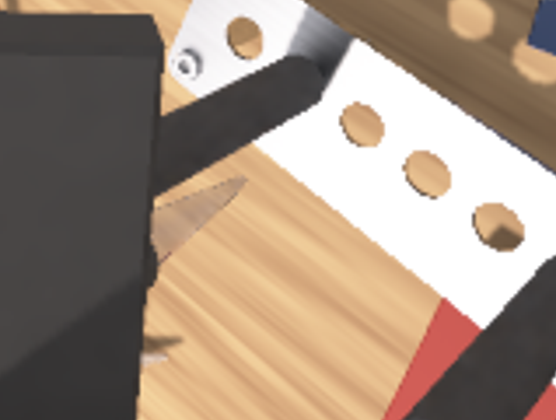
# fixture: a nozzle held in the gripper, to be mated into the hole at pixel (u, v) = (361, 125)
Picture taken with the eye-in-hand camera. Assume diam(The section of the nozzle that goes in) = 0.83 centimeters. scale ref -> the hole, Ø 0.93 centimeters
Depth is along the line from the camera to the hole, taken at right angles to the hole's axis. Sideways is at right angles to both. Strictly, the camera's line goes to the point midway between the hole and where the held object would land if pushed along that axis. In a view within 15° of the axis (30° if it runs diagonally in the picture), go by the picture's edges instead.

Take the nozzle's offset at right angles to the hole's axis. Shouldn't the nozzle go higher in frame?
No

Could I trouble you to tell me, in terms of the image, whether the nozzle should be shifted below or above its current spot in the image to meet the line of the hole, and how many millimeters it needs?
Below, 2.7 mm

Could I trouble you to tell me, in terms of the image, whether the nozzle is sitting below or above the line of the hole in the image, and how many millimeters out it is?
Above, 2.7 mm

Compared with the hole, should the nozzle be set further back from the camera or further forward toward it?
Further back
